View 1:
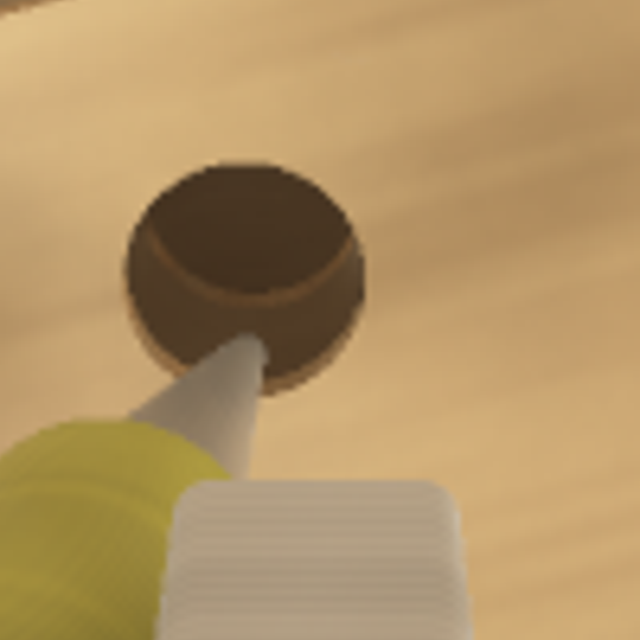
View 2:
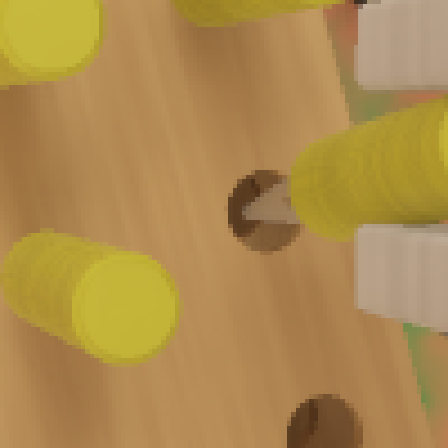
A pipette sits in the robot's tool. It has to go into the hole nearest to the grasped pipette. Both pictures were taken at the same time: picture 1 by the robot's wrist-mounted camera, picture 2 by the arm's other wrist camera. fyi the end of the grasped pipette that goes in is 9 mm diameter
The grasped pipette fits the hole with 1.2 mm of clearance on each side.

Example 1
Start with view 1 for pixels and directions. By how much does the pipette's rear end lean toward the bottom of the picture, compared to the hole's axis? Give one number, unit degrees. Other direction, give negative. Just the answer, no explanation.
0
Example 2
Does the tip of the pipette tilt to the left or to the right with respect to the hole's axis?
Right
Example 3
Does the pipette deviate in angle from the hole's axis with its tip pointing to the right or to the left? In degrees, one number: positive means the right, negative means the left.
8
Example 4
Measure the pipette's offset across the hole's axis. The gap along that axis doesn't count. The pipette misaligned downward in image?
Yes
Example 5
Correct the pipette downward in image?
No
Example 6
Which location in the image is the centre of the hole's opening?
(243, 281)
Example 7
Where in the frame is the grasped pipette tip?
(246, 353)
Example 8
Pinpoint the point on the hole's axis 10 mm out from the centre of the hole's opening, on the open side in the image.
(238, 337)
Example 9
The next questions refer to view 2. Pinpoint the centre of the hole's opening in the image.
(266, 211)
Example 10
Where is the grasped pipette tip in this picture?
(249, 212)
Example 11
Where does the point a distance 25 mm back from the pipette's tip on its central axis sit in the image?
(317, 193)
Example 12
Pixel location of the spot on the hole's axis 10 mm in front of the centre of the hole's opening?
(293, 214)
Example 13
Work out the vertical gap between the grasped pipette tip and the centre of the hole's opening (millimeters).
1.5
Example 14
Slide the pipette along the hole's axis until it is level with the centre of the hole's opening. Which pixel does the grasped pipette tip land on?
(245, 212)
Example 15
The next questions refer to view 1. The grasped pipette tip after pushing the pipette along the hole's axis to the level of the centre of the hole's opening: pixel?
(246, 345)
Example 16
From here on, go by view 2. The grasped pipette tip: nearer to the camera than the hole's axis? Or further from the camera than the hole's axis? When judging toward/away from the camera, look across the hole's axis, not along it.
Nearer
